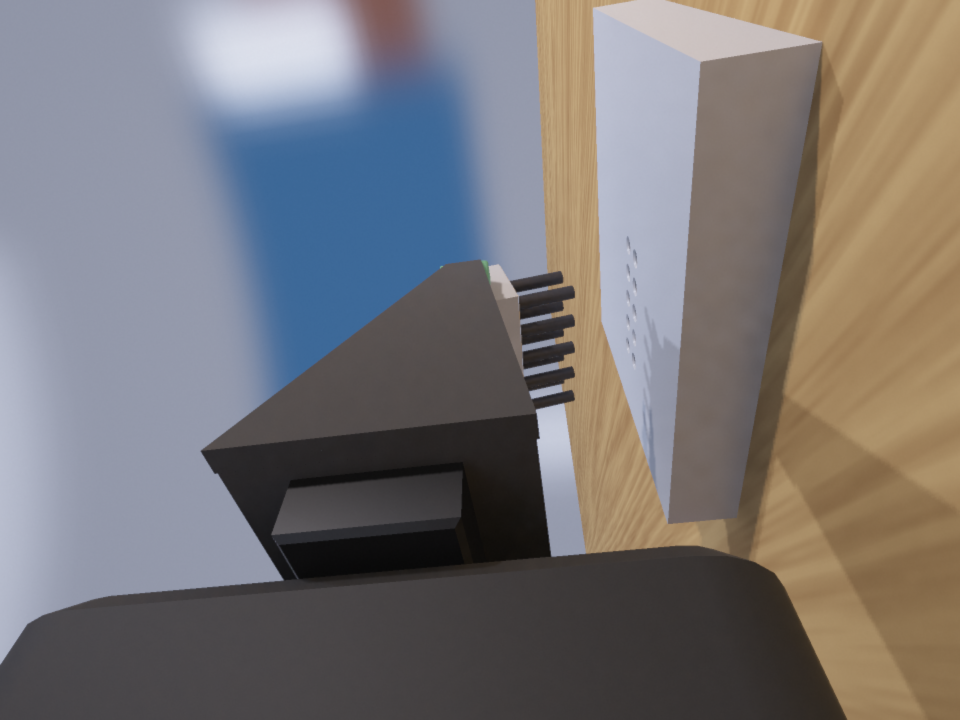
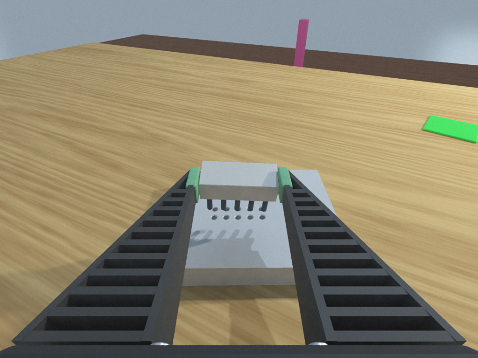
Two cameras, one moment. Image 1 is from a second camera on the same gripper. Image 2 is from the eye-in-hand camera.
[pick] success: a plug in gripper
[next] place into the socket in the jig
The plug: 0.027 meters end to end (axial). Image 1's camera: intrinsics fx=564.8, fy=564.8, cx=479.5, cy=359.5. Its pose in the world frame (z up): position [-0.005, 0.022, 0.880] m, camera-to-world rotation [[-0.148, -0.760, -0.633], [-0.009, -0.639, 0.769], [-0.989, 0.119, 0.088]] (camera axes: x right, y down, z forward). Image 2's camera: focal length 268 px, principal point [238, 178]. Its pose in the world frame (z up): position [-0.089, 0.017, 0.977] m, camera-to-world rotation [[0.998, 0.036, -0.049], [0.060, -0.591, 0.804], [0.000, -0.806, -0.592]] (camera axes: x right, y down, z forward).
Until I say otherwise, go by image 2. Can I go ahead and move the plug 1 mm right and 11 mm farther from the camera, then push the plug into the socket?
Not yet. Swing the plug's back end 3° left and 13° farther from the camera, pivoting on its leading end. Then make that move, and guide it straight in.
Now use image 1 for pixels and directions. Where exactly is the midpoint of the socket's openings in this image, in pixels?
[631, 305]
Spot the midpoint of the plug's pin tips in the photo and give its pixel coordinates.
[567, 338]
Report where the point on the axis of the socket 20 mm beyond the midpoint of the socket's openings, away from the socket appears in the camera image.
[557, 314]
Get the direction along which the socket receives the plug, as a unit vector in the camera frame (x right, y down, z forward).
[0.99, -0.12, -0.09]
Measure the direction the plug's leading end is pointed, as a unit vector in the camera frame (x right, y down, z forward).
[0.97, -0.21, 0.13]
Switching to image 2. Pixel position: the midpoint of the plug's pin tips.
[237, 203]
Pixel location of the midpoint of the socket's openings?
[237, 212]
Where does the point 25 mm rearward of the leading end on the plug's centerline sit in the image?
[239, 176]
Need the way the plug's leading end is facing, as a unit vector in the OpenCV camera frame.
[-0.05, 0.65, 0.76]
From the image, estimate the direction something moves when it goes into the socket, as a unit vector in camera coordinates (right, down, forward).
[0.00, 0.81, 0.59]
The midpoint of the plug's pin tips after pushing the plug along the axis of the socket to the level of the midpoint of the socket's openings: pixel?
[237, 225]
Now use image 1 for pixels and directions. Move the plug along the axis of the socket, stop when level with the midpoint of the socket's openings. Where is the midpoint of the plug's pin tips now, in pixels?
[640, 329]
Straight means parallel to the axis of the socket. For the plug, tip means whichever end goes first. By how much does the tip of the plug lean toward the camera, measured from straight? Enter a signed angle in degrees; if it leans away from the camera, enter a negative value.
-13°
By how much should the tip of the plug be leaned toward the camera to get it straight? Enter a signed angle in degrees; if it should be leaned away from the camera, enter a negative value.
13°
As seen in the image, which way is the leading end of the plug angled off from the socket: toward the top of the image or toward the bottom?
top
